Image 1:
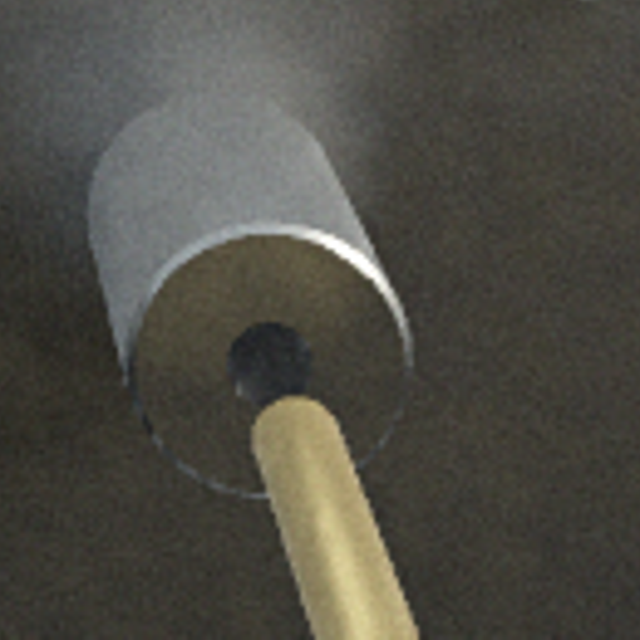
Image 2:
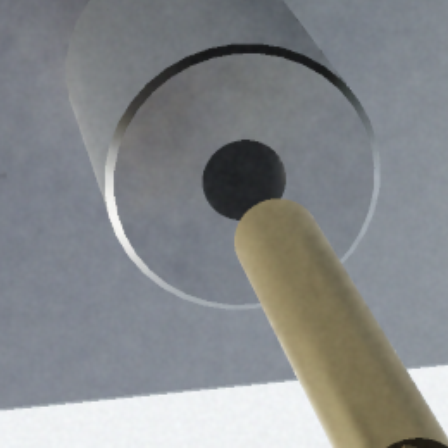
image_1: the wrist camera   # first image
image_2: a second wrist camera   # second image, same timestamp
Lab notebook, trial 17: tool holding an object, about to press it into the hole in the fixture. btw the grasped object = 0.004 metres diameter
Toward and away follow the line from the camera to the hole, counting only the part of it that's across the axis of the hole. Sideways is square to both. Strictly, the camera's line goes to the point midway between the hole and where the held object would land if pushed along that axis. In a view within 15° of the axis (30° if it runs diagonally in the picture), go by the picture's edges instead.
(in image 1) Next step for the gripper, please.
It's lined up and straight, so slide it straight in.
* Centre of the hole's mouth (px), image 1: (269, 364)
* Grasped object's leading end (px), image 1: (294, 435)
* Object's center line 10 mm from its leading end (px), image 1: (331, 539)
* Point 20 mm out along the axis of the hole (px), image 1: (343, 564)
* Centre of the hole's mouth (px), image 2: (244, 180)
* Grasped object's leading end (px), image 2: (275, 236)
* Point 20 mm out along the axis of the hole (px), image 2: (331, 345)
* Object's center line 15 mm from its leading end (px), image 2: (350, 372)
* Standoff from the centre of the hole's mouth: 7.7 mm
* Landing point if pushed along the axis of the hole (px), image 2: (245, 180)
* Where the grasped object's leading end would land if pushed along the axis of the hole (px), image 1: (268, 364)

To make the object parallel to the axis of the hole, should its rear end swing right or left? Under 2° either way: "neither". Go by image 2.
neither
